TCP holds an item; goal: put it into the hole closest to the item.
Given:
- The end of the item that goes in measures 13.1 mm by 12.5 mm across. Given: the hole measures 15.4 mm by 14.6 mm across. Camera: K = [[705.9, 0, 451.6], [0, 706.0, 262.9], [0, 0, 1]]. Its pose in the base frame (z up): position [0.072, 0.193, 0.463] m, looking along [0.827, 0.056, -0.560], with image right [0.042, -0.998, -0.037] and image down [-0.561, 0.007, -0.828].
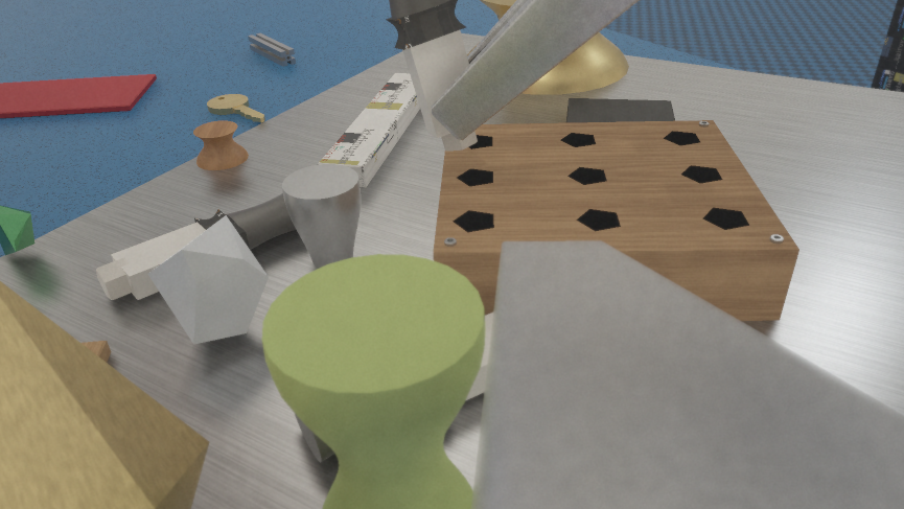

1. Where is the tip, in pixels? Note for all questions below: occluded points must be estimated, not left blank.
[461, 145]

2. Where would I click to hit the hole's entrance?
[476, 177]

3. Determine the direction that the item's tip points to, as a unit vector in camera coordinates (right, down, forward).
[0.27, 0.86, 0.43]

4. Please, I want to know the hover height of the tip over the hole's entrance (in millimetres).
9.7

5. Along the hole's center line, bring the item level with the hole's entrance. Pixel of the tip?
[462, 167]

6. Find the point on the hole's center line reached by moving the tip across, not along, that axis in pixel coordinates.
[476, 154]

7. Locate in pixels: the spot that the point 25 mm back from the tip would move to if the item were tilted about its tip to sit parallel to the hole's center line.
[459, 83]

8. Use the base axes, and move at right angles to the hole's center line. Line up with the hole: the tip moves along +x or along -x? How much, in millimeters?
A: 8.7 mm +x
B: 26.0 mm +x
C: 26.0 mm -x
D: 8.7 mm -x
D

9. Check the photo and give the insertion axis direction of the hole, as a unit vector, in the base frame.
[0.00, 0.00, -1.00]

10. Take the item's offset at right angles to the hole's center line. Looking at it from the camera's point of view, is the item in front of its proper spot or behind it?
behind

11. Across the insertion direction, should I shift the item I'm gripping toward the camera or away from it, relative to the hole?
I should shift it toward the camera.

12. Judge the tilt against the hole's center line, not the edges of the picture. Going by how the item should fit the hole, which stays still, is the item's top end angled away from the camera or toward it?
The top end is angled 7.3 degrees away from the camera.

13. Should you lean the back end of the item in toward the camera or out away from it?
toward

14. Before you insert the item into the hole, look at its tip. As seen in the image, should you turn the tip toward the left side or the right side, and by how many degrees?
The left side, 13.9 degrees

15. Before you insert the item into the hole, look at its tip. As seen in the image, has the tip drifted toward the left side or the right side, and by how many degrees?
The right side, 13.9 degrees

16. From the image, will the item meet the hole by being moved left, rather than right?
No

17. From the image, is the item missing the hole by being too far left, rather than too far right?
Yes

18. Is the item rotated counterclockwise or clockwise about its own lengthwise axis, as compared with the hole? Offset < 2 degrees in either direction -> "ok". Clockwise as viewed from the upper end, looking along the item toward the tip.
counterclockwise

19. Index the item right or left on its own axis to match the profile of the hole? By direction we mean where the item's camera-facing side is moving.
left

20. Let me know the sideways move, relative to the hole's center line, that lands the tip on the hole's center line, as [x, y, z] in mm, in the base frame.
[-8.7, -6.0, 0.0]

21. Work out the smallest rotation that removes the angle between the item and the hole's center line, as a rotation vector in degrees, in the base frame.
[14, -7, 0]
